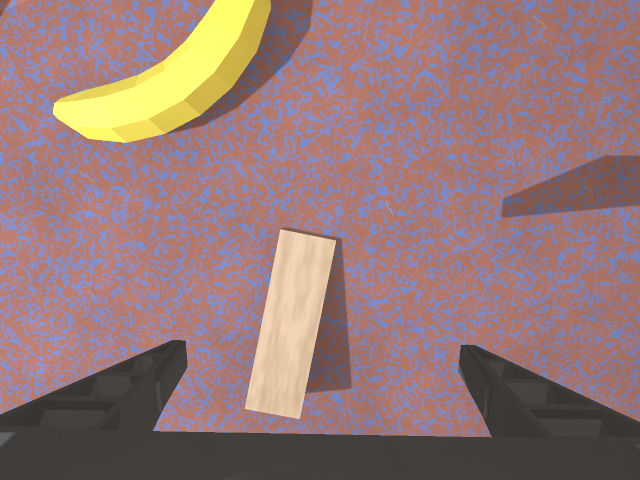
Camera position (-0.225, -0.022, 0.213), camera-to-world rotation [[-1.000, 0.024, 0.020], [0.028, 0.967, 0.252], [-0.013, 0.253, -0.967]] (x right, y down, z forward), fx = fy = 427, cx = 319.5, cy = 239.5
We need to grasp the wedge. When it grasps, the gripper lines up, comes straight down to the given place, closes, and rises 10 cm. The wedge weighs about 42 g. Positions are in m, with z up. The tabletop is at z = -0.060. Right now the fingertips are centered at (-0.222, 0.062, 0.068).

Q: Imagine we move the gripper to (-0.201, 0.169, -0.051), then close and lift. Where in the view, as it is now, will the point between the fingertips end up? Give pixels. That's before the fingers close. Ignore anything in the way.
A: (298, 405)

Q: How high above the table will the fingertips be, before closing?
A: 0.009 m

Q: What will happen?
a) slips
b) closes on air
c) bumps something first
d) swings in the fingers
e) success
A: a
